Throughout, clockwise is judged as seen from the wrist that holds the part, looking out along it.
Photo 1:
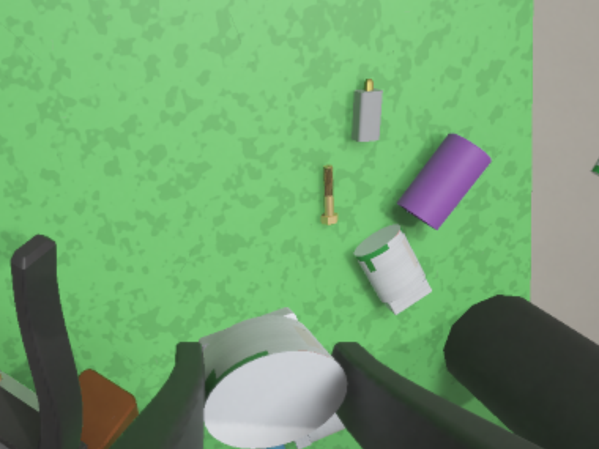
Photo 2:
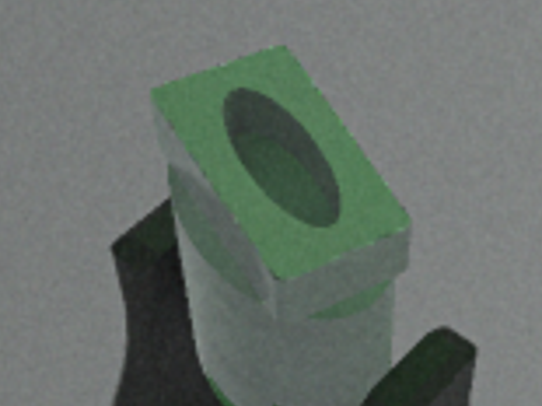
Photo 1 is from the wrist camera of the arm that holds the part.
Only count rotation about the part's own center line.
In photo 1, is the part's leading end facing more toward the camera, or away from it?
away
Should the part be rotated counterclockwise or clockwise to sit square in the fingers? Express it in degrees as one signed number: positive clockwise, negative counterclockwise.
20
